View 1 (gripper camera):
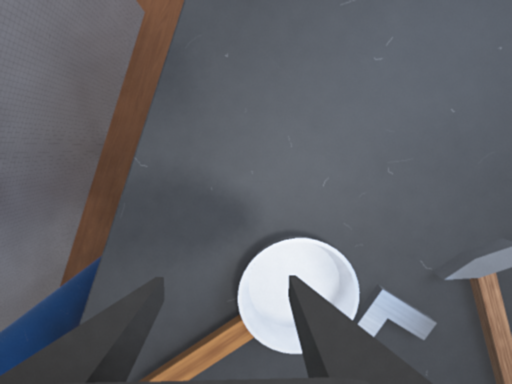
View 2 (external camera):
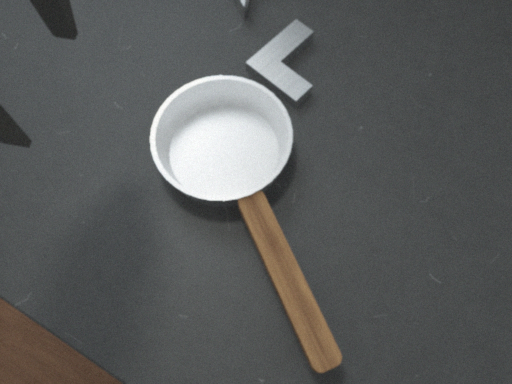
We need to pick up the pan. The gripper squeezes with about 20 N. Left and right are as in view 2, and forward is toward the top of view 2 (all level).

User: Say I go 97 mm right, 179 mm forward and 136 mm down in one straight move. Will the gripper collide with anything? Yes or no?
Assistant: No
